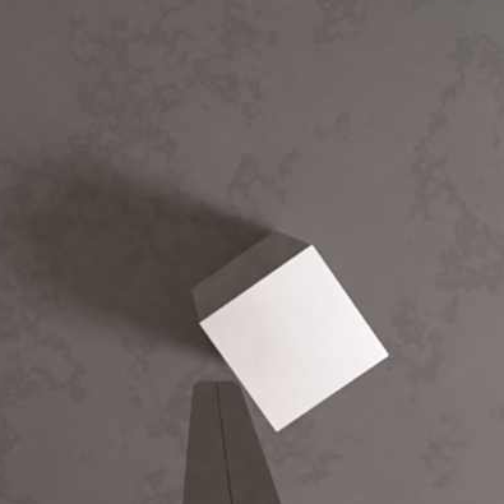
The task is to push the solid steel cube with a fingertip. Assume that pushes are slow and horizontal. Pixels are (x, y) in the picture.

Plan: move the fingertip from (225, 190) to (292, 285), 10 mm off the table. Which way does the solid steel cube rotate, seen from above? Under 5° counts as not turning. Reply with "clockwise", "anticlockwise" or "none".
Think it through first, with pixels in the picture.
In the picture, it goes mostly down.
The center of mass is at (276, 317). Projected to the push's height, it's at (267, 307).
The push's line passes right of the center of mass.
Pushing down, right of the center of mass, turns it clockwise.
Answer: clockwise
